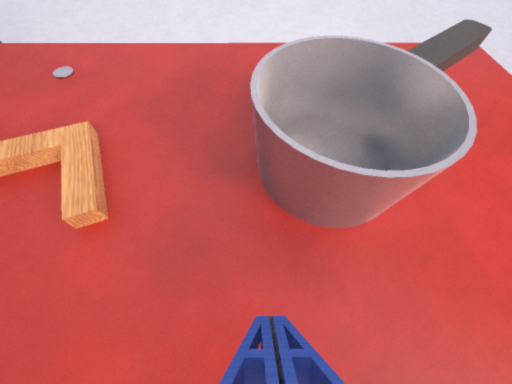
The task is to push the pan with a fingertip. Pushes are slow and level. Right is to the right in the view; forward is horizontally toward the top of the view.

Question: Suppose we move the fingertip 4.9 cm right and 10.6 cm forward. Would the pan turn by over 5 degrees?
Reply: No.

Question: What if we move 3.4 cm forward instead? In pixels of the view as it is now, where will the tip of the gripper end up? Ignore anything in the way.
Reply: (268, 243)
